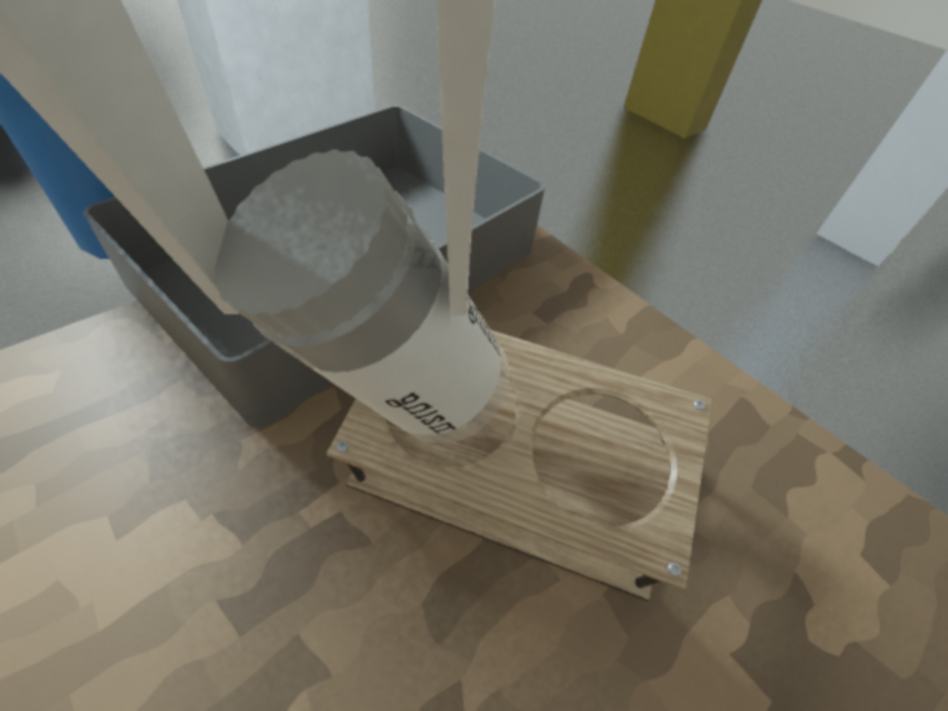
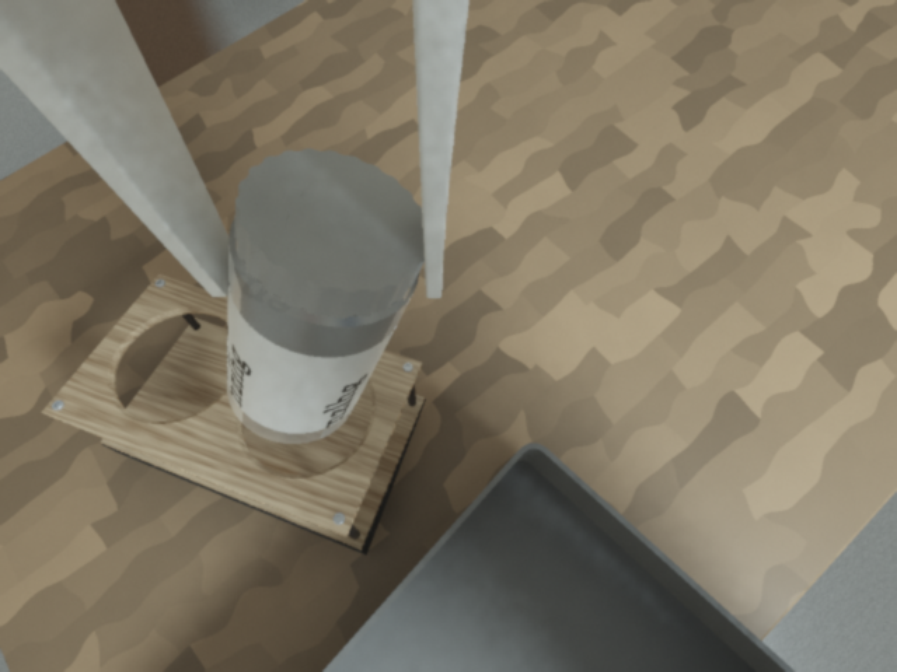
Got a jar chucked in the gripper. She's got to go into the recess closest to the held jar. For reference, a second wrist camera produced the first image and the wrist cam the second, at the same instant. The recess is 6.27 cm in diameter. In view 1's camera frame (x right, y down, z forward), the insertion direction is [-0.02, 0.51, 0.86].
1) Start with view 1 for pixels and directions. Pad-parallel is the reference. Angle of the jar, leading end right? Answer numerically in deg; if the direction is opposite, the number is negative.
20

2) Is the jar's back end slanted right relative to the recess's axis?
No

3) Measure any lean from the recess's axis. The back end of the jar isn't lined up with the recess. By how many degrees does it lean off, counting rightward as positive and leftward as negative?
-21°

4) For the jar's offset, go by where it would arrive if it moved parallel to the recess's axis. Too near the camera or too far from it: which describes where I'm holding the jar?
Too near the camera.

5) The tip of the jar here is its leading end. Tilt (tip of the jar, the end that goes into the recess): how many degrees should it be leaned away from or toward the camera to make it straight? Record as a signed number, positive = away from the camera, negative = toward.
-2°
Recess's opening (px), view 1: (450, 402)
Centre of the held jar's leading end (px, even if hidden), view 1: (449, 383)
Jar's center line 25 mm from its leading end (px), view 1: (425, 359)
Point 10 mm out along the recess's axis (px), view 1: (450, 392)
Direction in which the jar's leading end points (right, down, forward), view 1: [0.33, 0.43, 0.84]
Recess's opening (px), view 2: (306, 409)
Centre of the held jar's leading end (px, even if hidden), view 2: (294, 386)
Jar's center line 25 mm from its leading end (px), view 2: (302, 358)
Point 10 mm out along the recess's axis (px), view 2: (301, 401)
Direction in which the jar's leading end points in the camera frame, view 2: [-0.36, 0.52, 0.77]
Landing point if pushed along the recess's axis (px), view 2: (307, 405)
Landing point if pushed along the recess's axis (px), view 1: (450, 405)
